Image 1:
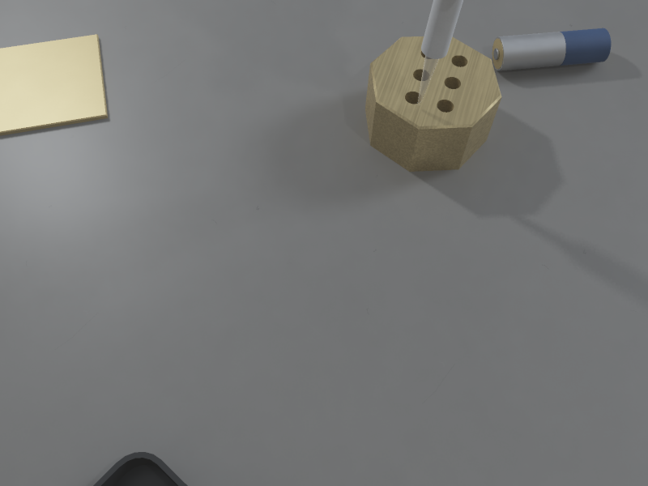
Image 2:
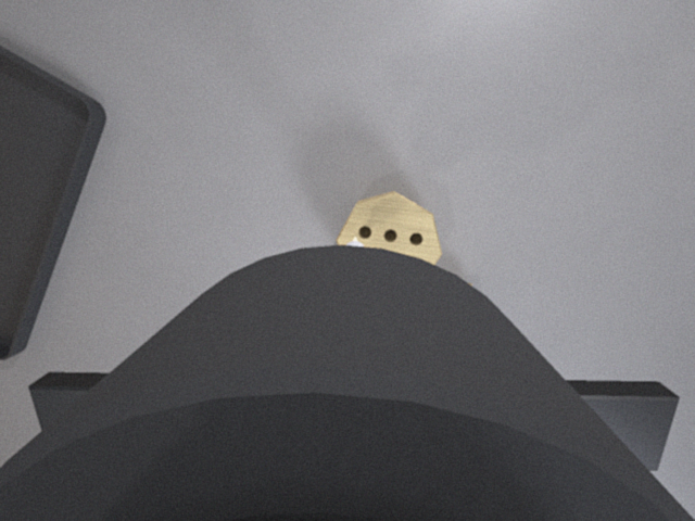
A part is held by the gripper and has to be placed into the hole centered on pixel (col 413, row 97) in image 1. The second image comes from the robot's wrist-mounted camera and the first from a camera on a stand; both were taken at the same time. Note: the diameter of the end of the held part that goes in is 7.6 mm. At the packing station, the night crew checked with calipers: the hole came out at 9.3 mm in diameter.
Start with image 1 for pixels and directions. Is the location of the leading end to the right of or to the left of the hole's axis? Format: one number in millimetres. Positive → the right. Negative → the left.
3.6

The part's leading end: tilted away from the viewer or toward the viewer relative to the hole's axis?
Toward

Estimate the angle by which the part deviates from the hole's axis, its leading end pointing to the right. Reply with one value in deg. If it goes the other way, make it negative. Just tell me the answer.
-3

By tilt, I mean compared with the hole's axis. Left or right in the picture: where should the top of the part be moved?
Left

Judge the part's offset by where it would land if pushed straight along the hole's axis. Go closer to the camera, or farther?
Farther.

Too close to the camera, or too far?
Too close.
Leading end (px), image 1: (418, 104)
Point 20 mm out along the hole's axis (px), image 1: (418, 70)
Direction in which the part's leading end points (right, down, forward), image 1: [-0.09, 0.54, 0.84]
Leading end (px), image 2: (355, 237)
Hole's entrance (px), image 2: (365, 232)
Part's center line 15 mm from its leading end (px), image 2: (355, 242)
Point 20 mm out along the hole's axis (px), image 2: (364, 237)
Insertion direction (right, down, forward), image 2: [0.07, -0.23, 0.97]
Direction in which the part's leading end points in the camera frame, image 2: [0.03, -0.28, 0.96]
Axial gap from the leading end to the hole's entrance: 2.5 mm
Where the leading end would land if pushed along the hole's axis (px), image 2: (355, 237)
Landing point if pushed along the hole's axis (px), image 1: (418, 107)
